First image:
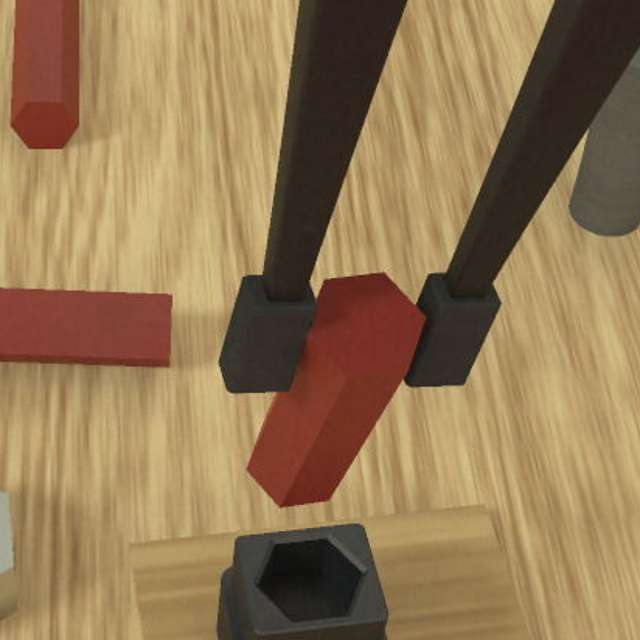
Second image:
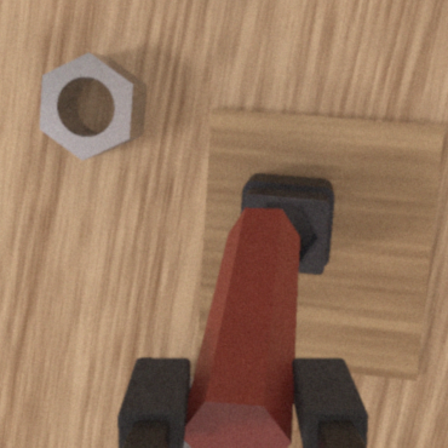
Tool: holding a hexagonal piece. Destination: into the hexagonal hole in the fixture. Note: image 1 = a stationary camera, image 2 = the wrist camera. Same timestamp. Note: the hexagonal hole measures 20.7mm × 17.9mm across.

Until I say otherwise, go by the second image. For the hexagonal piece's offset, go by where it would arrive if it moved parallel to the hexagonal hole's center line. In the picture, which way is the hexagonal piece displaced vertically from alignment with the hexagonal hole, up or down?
Up
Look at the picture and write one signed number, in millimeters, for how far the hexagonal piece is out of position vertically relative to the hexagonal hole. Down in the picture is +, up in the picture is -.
-7 mm
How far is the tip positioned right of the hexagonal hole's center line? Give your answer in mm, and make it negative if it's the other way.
-4
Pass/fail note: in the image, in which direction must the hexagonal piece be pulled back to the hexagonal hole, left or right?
Right
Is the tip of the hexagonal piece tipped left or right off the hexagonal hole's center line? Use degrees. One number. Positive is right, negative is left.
0
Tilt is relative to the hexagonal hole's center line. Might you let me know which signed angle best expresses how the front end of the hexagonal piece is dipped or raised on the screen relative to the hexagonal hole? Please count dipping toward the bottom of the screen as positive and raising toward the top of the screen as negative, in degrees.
-19°
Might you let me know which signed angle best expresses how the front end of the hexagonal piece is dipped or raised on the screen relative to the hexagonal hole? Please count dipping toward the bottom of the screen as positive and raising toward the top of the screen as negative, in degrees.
-19°
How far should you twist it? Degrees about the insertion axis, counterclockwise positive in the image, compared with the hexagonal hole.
-3
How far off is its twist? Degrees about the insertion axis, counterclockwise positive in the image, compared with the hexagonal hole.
+3
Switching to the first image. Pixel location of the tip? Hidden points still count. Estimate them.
[295, 462]
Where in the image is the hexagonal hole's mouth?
[310, 576]
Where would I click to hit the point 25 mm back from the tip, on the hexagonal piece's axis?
[321, 411]
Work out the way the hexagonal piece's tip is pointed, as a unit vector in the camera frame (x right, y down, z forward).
[-0.13, 0.34, 0.93]
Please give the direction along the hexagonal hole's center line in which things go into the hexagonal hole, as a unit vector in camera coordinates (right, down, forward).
[-0.05, 0.63, 0.78]
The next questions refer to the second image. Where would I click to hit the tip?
[263, 235]
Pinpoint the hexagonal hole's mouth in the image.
[283, 234]
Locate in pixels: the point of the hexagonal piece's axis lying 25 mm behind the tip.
[254, 299]
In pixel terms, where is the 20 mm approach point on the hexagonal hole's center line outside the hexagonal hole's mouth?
[279, 253]
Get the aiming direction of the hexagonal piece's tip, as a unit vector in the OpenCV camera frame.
[0.11, -0.43, 0.89]
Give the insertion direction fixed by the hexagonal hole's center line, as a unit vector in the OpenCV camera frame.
[0.12, -0.12, 0.99]
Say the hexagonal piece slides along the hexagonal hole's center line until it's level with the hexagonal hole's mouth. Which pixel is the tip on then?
[271, 212]
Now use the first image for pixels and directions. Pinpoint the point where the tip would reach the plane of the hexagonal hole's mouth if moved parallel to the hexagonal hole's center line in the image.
[283, 551]
